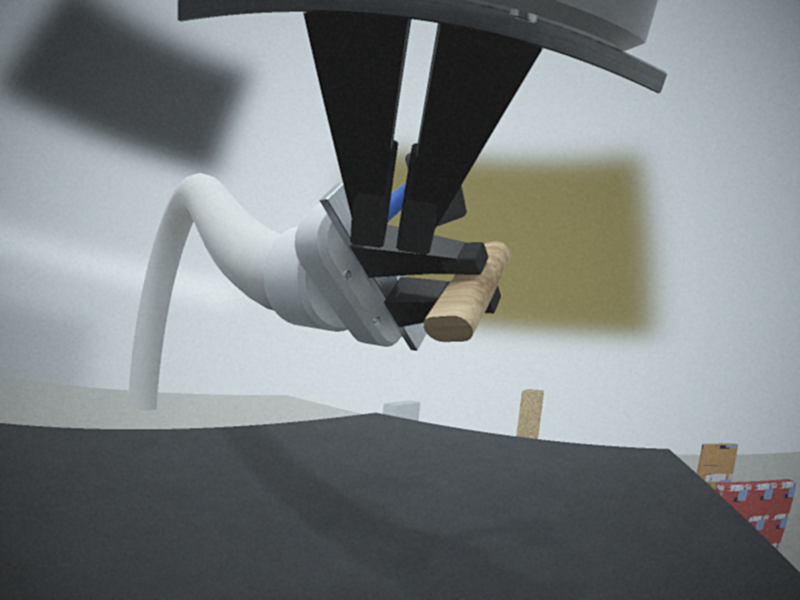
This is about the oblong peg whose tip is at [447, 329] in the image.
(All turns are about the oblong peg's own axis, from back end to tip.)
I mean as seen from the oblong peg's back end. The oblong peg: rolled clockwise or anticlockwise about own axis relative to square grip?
Clockwise
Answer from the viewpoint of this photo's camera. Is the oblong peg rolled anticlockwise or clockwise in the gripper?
Anticlockwise
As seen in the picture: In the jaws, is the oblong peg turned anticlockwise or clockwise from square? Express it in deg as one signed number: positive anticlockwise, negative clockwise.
6
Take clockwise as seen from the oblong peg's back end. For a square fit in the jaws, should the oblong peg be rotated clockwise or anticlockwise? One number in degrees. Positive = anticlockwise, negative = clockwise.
6
